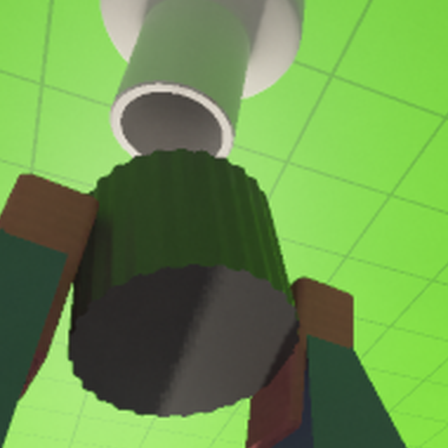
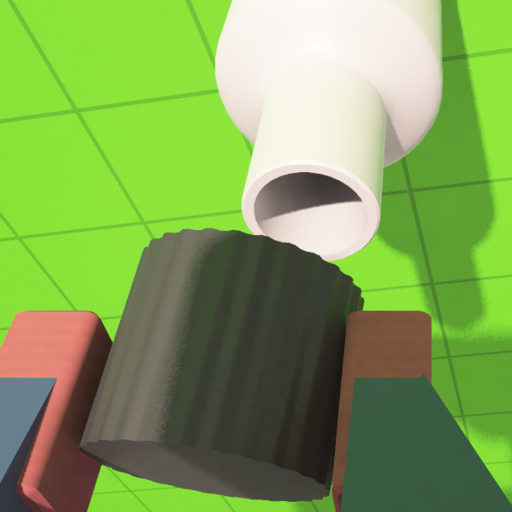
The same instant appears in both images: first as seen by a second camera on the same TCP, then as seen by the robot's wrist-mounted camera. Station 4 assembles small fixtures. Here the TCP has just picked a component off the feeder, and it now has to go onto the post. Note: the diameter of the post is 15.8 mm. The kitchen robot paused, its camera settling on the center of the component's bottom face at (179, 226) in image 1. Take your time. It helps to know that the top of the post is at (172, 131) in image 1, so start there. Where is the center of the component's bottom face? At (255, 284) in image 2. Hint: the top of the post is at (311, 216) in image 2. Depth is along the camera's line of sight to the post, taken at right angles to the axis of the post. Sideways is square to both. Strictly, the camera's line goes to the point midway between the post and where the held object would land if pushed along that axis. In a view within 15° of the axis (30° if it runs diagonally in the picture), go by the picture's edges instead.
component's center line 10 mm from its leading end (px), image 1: (183, 283)
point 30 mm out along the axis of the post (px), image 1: (117, 333)
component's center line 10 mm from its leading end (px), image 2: (232, 377)
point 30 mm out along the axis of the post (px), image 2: (276, 448)
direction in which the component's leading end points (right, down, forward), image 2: [0.13, -0.90, 0.42]
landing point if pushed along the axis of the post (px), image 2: (271, 201)
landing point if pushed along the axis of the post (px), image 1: (195, 155)
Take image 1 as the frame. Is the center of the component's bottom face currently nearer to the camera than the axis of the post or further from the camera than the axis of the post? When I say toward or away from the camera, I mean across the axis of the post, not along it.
further
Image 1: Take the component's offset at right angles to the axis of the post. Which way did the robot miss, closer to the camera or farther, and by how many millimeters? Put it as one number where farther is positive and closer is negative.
+3 mm
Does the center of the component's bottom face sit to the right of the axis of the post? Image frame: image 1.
yes
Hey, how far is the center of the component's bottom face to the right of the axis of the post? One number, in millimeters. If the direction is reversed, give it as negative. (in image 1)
4
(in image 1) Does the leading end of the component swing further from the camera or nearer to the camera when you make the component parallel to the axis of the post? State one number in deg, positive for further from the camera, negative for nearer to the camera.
-14
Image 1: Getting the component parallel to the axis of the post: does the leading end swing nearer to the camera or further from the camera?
nearer
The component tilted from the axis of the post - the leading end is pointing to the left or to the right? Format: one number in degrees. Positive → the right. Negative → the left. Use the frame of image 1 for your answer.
-10
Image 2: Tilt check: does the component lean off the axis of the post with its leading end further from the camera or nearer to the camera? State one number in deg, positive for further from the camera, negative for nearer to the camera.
-17
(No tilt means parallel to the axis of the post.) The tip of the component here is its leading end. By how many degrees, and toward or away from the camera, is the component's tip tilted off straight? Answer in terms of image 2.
17 degrees, toward the camera.
